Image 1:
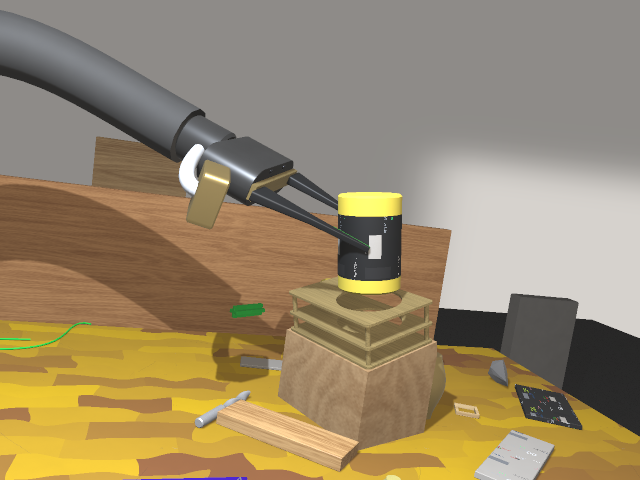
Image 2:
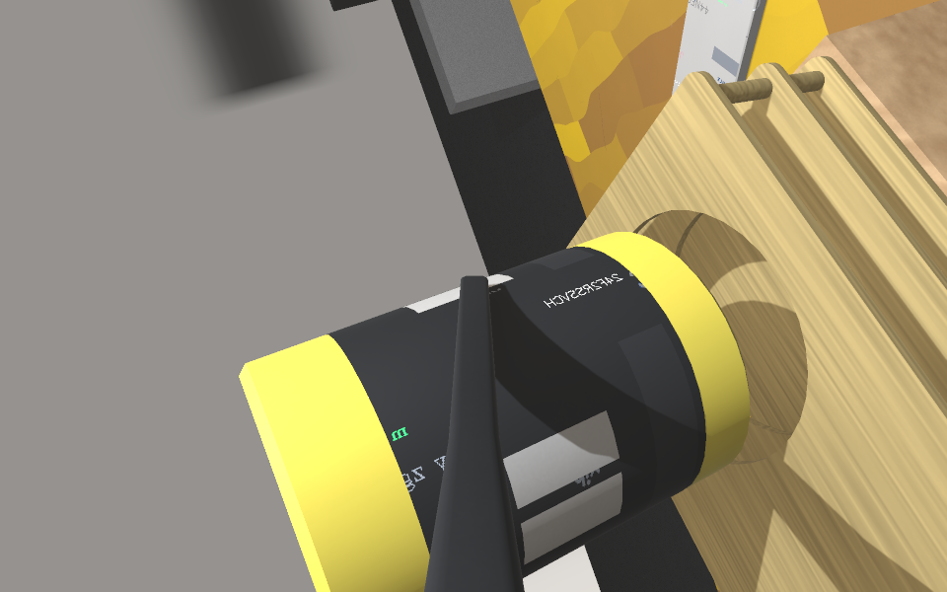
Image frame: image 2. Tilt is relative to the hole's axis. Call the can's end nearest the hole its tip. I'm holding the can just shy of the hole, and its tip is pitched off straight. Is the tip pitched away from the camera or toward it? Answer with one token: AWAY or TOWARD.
TOWARD
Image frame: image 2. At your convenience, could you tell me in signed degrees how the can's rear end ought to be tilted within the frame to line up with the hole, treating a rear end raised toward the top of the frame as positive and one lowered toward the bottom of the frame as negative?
+4.5°
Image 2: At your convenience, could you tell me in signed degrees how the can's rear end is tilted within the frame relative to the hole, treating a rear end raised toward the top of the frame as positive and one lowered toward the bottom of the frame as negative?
-4.5°
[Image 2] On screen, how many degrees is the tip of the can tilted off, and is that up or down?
4.5°, up
